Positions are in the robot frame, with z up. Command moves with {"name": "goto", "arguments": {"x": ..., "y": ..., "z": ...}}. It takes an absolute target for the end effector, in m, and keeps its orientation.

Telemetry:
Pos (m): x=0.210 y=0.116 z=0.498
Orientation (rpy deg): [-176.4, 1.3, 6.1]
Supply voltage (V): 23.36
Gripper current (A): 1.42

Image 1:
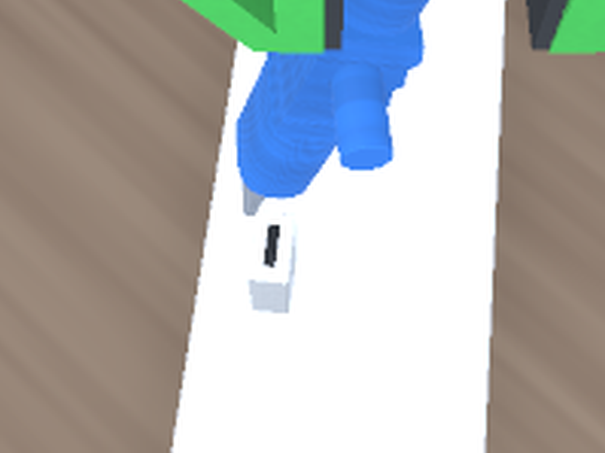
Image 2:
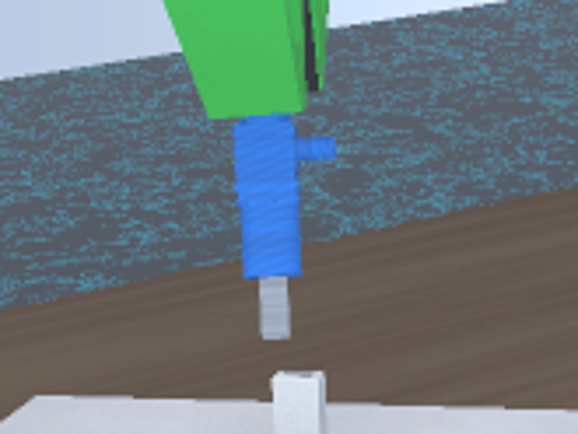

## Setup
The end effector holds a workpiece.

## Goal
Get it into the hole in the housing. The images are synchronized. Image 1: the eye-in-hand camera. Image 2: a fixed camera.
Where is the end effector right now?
x=0.210 y=0.116 z=0.498

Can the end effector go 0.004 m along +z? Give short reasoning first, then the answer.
Now at x=0.210 y=0.116 z=0.498
Move by x=0.000 y=0.000 z=0.004
x: 0.210 + 0.000 = 0.210
y: 0.116 + 0.000 = 0.116
z: 0.498 + 0.004 = 0.502
So: {"name": "goto", "arguments": {"x": 0.210, "y": 0.116, "z": 0.502}}
